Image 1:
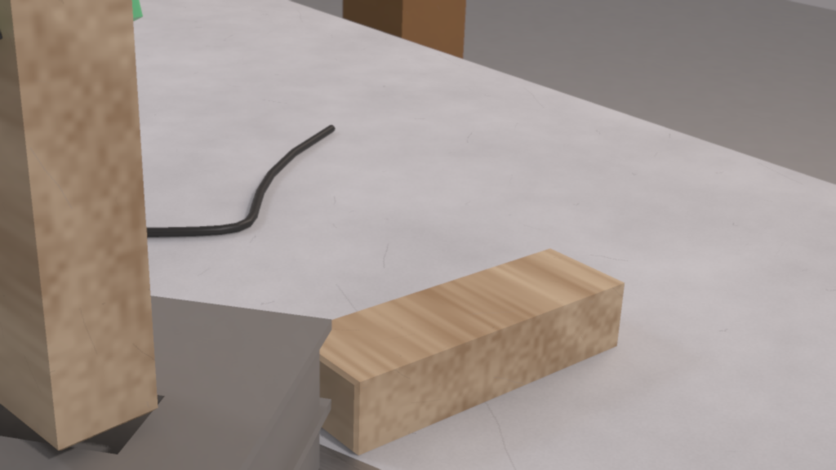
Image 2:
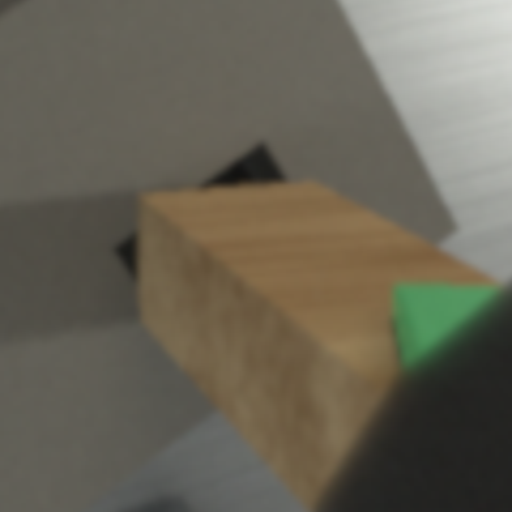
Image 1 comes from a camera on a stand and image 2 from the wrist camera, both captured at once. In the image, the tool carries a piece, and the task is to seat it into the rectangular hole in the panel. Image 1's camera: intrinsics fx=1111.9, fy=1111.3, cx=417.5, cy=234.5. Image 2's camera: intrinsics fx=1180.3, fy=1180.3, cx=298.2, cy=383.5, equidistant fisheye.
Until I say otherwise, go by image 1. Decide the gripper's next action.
Turn the piece 32 degrees anticlockwise, as seen from its back end. Then push it straight in.
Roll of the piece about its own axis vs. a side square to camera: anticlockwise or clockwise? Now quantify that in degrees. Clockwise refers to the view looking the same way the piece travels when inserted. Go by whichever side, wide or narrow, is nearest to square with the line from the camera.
anticlockwise, 27 degrees
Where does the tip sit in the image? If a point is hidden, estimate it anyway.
(67, 400)
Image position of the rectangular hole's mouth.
(69, 412)
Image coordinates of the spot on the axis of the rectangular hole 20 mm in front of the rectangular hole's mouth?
(60, 326)
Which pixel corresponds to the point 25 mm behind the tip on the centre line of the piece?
(56, 290)
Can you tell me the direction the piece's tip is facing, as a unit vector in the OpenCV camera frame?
[-0.04, 0.92, 0.39]
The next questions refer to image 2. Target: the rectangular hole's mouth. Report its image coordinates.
(220, 243)
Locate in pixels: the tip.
(225, 248)
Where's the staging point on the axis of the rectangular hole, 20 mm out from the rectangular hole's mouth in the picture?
(262, 276)
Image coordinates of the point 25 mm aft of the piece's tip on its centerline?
(280, 290)
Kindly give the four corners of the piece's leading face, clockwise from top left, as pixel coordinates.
(142, 198), (306, 186), (303, 294), (143, 311)
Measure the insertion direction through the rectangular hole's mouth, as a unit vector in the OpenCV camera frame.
[-0.39, -0.36, 0.85]
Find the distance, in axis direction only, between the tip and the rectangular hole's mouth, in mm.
2.8 mm
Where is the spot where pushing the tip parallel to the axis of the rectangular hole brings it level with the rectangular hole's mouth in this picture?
(220, 243)
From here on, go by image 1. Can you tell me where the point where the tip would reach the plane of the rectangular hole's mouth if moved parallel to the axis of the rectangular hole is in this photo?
(68, 412)
